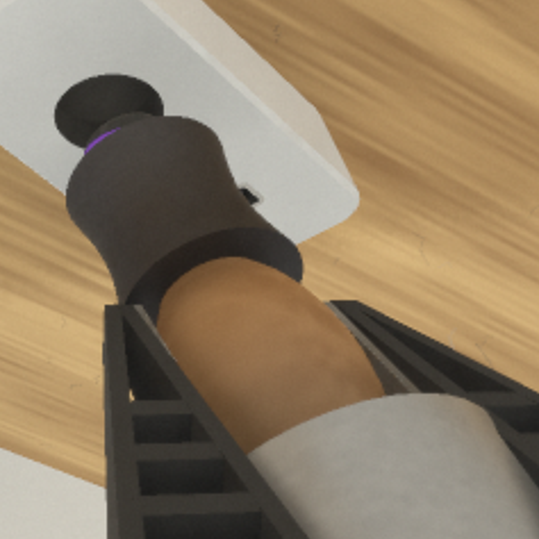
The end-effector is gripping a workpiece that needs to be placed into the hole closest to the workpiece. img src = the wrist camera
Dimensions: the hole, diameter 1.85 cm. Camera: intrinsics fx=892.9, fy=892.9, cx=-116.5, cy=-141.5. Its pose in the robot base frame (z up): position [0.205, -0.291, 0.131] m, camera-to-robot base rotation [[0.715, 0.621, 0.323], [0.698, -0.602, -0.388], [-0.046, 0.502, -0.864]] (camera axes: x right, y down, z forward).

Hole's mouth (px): [108, 114]
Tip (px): [125, 146]
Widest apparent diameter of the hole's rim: 110 px
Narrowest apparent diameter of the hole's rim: 77 px
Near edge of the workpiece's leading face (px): [118, 116]
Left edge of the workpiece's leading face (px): [84, 161]
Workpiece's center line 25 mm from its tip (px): [204, 282]
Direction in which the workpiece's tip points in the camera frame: [-0.18, -0.44, 0.88]
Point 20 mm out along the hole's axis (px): [131, 213]
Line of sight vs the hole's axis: 47 deg
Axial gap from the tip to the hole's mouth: 10.7 mm
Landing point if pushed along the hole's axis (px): [113, 97]
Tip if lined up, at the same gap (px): [119, 164]

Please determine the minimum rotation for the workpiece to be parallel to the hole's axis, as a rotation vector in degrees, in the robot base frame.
[12, -7, 0]

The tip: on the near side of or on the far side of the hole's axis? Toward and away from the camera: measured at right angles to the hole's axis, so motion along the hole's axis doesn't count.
Near side

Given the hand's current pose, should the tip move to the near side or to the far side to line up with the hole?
Far side

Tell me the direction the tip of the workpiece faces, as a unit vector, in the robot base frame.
[-0.11, -0.20, -0.97]

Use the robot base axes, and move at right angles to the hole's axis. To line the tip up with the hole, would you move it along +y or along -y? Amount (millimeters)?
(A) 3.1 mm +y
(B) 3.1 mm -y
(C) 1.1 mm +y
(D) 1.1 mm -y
B

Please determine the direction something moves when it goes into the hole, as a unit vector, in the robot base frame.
[0.00, 0.00, -1.00]

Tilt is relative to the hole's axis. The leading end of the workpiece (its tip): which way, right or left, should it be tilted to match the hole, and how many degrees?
Right, 13°
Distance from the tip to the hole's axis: 4.0 mm
